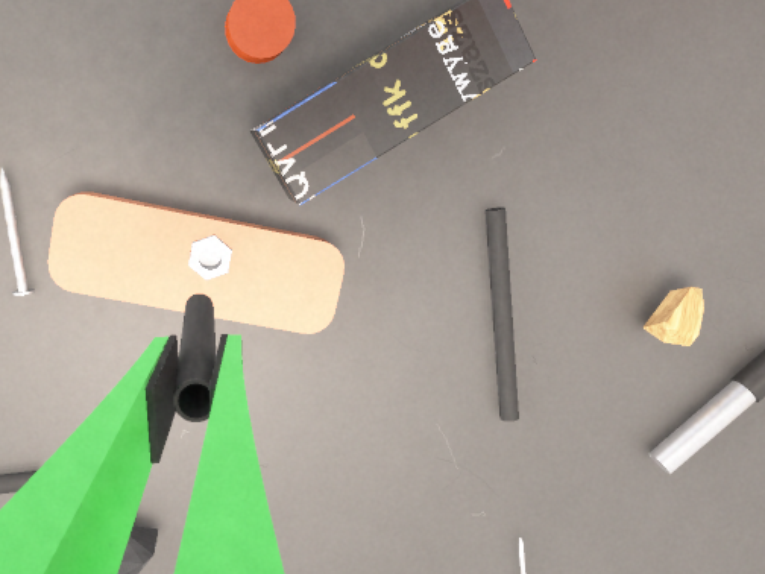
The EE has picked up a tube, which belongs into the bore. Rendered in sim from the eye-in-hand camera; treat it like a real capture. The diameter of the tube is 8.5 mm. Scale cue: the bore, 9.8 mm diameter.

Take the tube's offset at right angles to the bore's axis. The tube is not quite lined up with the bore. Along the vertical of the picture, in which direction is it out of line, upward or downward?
Downward

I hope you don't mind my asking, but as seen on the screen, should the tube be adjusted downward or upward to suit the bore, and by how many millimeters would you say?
Upward, 2.6 mm

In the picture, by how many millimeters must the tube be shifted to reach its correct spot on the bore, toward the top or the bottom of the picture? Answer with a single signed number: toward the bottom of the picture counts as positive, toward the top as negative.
-2.6 mm

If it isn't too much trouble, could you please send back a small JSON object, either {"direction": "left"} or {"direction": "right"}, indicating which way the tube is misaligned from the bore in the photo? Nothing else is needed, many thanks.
{"direction": "left"}
